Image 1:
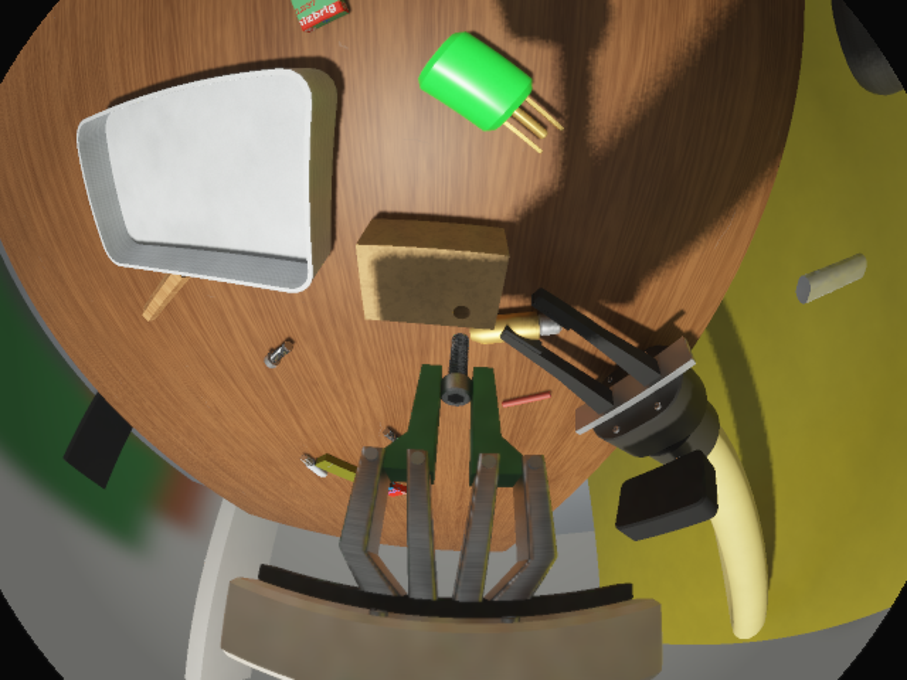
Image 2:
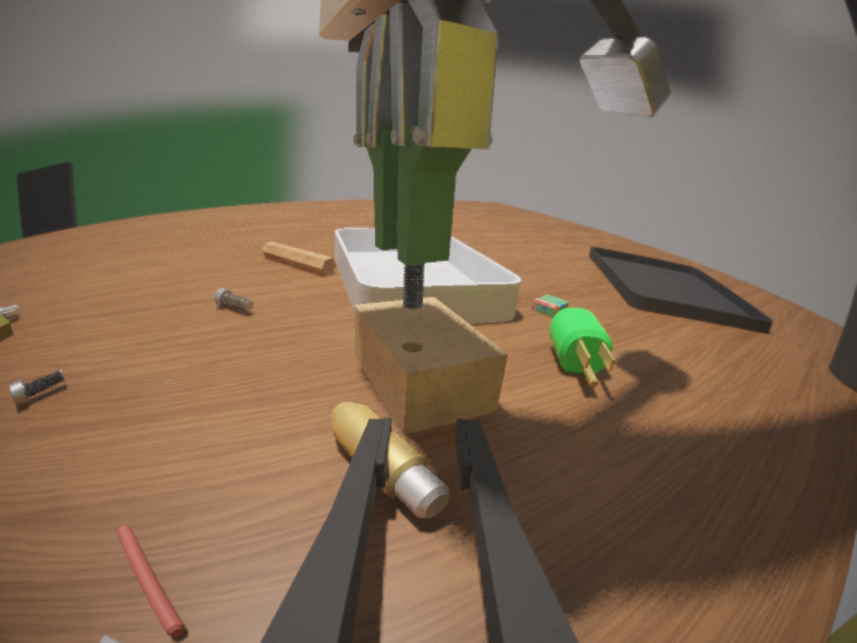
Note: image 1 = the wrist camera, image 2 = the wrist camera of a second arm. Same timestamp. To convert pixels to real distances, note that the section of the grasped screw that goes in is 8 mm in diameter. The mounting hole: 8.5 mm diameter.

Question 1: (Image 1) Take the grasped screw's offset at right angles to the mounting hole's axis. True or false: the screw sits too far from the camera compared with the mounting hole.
True
